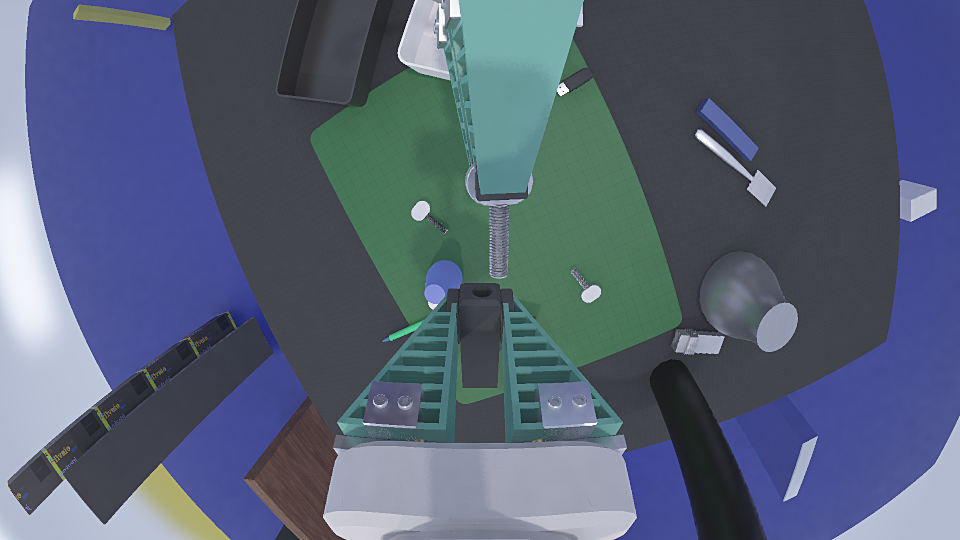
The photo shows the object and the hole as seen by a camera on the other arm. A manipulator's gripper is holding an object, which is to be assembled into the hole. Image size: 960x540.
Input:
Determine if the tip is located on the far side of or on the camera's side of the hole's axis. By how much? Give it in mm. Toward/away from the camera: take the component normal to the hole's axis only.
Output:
3 mm to the camera's side
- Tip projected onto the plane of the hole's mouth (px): (498, 295)
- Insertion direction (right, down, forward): [0.00, 0.85, 0.53]
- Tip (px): (498, 274)
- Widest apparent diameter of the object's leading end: 18 px
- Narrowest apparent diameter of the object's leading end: 8 px
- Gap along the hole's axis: 11 mm
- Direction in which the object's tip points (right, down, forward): [0.01, 0.90, 0.43]
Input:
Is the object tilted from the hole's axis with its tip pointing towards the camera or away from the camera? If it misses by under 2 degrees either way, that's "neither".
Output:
Towards
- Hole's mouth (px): (482, 291)
